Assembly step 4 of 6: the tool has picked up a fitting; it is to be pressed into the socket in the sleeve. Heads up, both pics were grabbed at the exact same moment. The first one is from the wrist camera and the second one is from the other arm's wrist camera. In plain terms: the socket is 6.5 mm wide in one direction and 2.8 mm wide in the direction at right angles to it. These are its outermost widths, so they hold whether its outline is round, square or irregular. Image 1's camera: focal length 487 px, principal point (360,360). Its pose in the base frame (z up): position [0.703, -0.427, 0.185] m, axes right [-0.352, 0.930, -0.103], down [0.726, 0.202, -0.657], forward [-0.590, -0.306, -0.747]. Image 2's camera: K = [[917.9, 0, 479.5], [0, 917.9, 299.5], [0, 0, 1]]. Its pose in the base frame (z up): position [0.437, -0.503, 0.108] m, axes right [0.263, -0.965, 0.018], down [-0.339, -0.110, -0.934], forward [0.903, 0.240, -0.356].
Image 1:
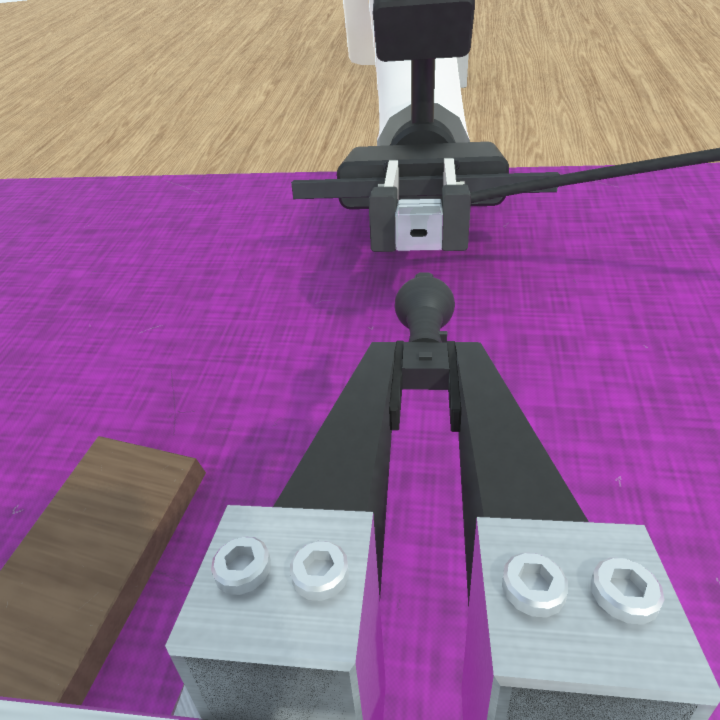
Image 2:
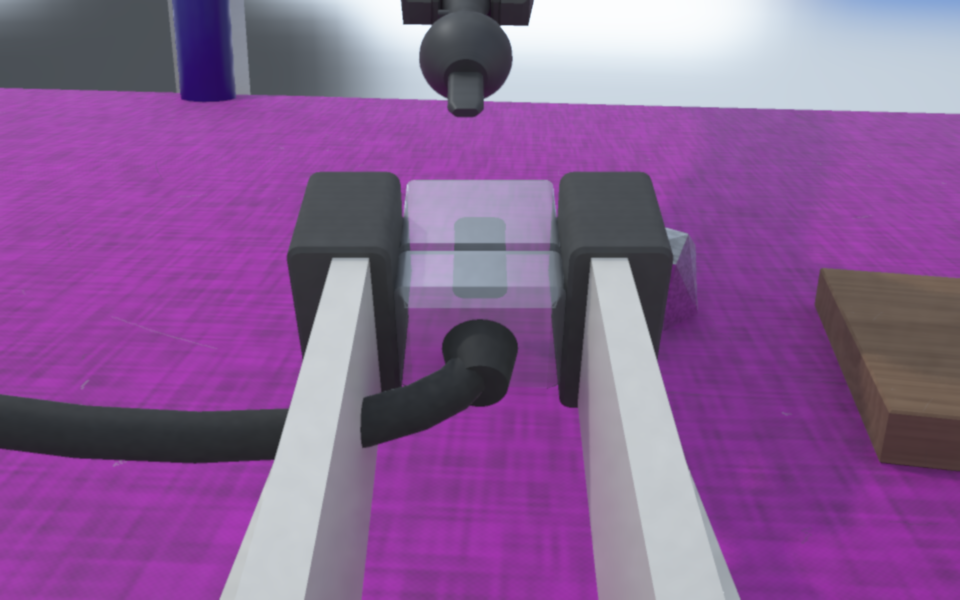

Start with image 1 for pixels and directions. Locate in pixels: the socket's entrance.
(418,232)
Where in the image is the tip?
(424,274)
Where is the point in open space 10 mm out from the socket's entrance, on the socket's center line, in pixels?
(418,241)
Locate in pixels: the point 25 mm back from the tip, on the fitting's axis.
(424,308)
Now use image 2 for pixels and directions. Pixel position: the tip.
(465,112)
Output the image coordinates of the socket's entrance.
(480,227)
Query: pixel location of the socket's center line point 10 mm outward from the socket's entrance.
(480,187)
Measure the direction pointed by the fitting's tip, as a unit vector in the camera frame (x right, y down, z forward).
[0.01, 0.61, -0.79]
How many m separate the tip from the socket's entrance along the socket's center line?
0.0372 m
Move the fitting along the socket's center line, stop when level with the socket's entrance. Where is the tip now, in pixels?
(462,241)
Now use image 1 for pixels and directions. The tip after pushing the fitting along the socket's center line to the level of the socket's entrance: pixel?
(424,238)
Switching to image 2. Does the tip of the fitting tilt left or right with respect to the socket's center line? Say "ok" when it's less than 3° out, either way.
ok
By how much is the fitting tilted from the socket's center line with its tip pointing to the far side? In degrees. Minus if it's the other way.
0
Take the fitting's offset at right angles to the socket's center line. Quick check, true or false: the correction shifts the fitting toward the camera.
True
